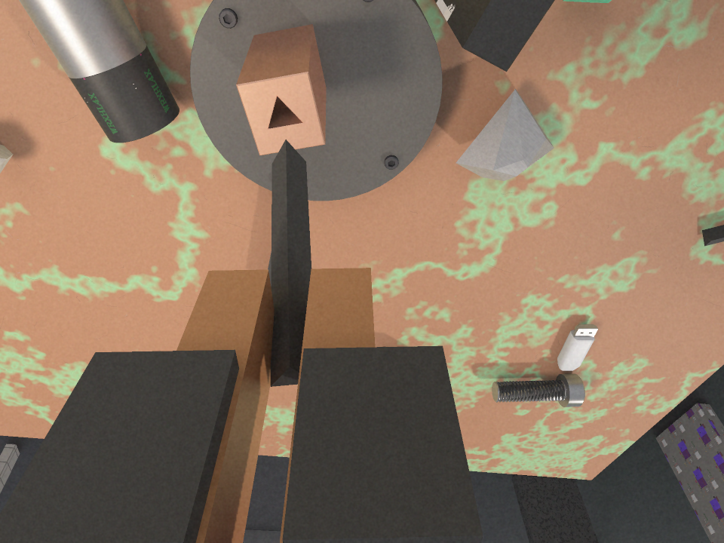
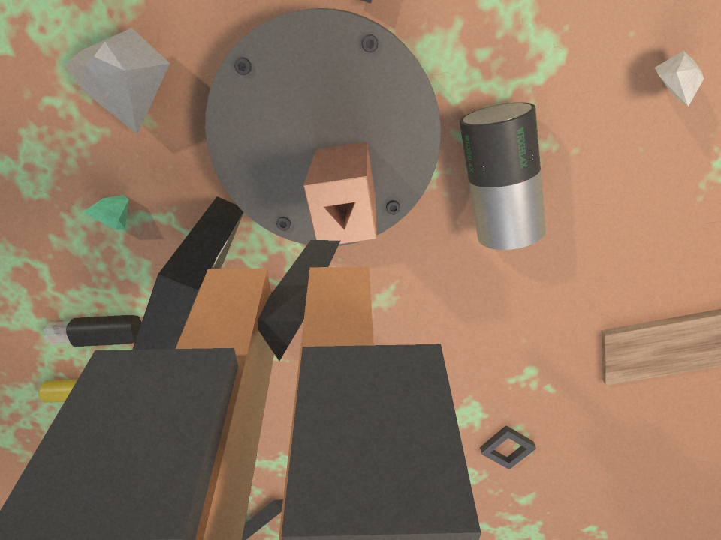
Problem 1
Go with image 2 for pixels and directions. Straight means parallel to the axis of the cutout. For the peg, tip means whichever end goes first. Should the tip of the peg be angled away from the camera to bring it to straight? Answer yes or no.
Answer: no
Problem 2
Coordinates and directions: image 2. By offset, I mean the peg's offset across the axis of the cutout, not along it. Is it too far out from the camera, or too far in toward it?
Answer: Too far out from the camera, 1.6 mm.
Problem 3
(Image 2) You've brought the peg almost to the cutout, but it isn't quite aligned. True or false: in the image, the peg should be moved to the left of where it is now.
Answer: False
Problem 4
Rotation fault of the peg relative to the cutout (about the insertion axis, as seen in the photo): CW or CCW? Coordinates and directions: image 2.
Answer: CW
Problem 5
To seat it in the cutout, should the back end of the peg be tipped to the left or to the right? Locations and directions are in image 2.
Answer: right
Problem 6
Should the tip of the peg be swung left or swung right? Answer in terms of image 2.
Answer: It should be swung left.
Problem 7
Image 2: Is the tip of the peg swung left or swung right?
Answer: It's swung right.
